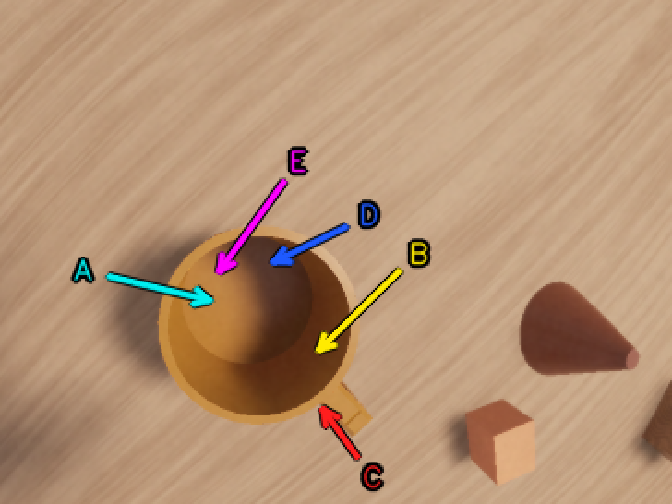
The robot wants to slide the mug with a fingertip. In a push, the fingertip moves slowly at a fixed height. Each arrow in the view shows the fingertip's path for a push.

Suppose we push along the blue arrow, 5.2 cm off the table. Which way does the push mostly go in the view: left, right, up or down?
left

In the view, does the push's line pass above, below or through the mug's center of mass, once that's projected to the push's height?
Above it

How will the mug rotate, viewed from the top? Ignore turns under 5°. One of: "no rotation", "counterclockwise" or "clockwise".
counterclockwise
